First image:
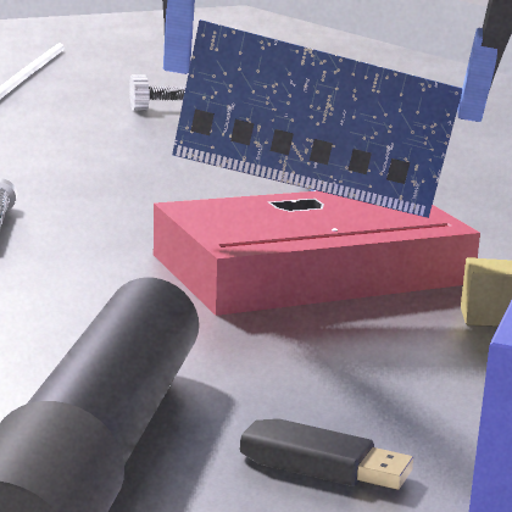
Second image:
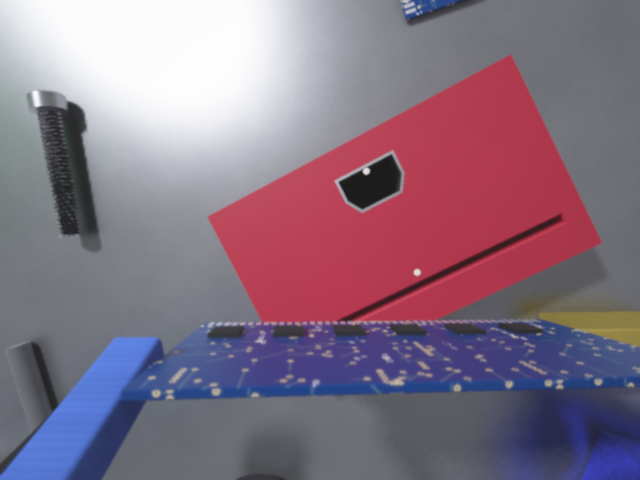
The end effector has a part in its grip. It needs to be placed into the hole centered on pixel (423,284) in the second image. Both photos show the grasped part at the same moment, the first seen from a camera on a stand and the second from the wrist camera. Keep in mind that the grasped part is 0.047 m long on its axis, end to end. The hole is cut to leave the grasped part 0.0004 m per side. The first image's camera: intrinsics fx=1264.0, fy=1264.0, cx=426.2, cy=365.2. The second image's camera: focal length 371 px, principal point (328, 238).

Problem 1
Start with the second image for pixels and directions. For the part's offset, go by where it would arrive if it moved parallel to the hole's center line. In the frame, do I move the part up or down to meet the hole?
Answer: up

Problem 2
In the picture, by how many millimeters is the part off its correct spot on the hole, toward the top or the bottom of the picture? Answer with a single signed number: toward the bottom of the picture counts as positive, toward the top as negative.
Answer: +7.1 mm

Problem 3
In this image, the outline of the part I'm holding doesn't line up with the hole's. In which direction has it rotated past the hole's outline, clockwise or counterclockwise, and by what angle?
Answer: Clockwise, 27°.

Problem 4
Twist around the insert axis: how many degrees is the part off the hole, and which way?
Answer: 27°, clockwise

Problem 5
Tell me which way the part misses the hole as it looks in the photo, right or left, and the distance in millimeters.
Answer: Left, 14.8 millimeters

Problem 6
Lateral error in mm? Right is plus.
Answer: -14.8 mm

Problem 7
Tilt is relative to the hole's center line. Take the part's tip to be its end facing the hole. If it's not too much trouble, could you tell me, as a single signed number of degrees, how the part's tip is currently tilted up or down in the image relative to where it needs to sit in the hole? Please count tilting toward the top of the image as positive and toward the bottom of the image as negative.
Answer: -6°

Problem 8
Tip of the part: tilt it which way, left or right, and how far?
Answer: 10° to the right
